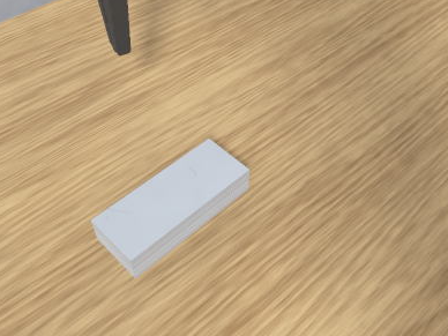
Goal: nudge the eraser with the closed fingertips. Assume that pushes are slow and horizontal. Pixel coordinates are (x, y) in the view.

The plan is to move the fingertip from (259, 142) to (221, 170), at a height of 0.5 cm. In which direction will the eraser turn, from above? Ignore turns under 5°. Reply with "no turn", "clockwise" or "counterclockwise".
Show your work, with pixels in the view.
In the view, it goes mostly left.
The center of mass is at (174, 203).
The push's line passes through the center of mass.
Pushing left, through the center of mass, slides it with almost no turn.
Answer: no turn
